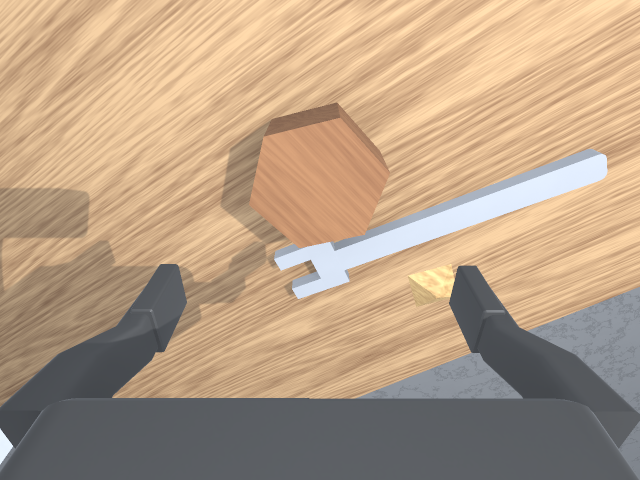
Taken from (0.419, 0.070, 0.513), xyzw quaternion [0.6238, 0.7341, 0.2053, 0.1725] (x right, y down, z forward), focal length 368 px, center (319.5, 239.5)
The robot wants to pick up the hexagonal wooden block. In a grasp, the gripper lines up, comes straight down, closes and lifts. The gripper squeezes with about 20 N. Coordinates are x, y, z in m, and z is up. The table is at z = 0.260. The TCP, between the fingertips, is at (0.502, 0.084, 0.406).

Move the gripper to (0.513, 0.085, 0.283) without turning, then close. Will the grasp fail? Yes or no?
No
